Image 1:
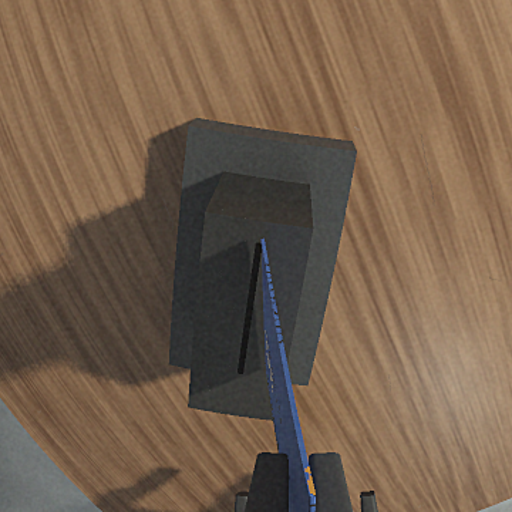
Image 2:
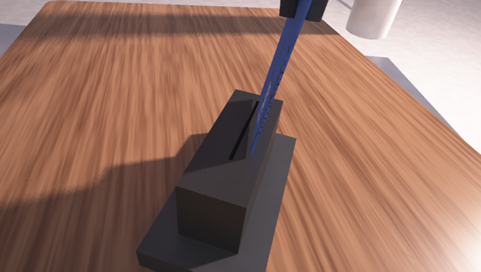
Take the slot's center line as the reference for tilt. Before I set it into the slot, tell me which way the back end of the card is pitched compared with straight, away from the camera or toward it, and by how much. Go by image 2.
Toward the camera by 2°

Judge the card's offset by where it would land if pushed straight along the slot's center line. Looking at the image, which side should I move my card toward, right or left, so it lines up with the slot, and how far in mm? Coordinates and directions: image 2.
Left, 5.4 mm

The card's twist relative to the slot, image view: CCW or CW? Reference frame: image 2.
CCW

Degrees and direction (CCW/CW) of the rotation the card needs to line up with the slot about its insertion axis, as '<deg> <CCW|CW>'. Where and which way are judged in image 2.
8 CW

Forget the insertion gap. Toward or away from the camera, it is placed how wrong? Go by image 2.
Too far away from the camera

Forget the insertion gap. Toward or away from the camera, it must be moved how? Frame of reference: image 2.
Toward the camera

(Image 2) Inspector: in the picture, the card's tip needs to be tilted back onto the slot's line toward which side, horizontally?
Right

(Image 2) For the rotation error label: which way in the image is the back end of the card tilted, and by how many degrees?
Right, 8°
